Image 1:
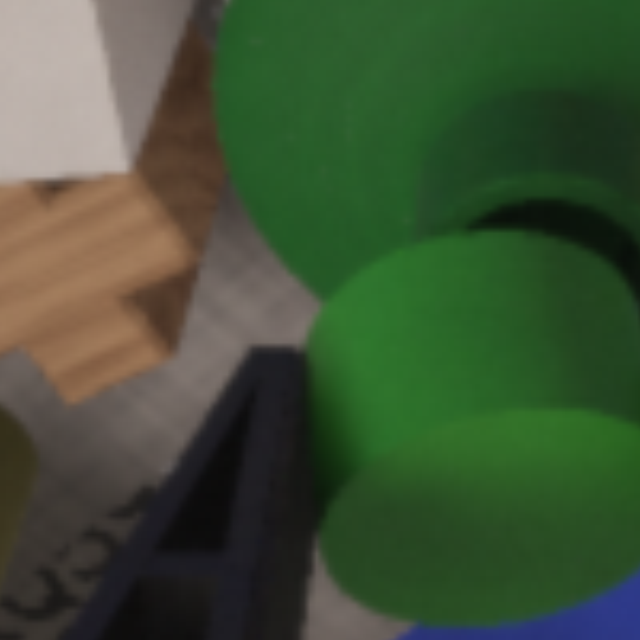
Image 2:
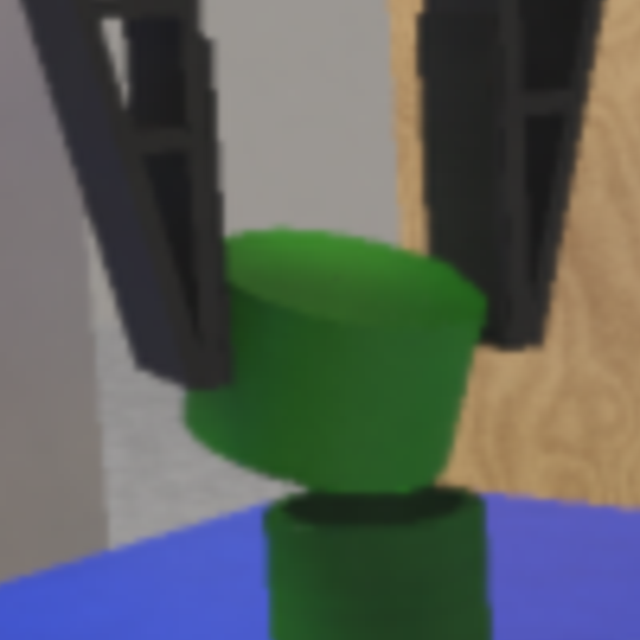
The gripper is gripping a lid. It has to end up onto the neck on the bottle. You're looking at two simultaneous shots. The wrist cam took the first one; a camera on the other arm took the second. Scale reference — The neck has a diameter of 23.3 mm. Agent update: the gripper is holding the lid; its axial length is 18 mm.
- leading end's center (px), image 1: x=471, y=346
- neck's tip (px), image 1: x=543, y=292
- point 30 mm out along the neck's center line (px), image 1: x=554, y=522
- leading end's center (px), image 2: x=314, y=437
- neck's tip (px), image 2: x=373, y=503
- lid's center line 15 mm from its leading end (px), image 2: x=342, y=301
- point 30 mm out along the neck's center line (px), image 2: x=358, y=217
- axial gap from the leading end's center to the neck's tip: 8 mm
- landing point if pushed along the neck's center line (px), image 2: x=319, y=511
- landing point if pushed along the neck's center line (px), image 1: x=472, y=294
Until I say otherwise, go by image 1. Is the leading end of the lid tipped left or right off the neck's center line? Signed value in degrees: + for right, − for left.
-9
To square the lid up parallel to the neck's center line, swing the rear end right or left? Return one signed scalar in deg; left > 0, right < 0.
9
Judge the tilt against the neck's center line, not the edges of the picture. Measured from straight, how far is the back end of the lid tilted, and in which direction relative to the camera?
16°, away from the camera
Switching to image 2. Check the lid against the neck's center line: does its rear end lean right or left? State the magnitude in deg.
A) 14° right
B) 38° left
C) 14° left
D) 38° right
A
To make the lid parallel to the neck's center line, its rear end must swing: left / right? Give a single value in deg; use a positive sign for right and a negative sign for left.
-14
